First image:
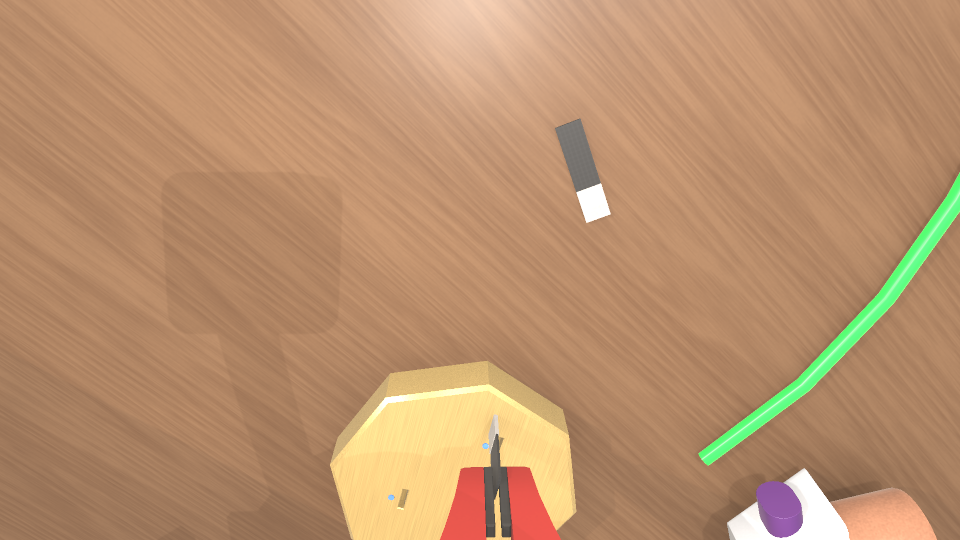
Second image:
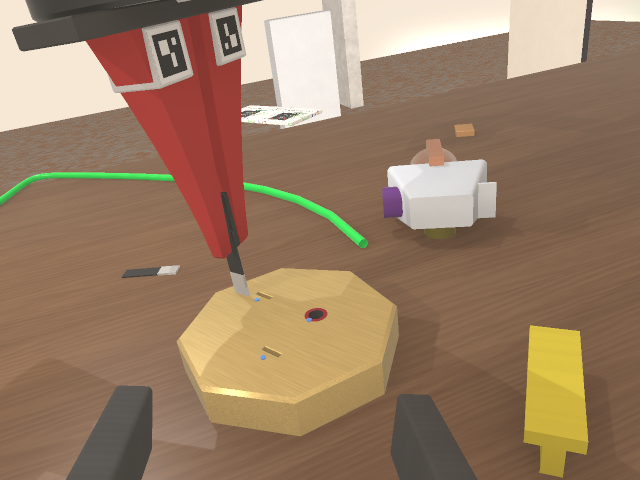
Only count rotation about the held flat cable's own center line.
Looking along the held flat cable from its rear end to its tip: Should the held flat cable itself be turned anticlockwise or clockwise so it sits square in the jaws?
Anticlockwise
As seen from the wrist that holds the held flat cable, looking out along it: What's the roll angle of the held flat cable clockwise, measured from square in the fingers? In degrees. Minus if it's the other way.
13
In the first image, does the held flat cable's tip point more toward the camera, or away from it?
Away
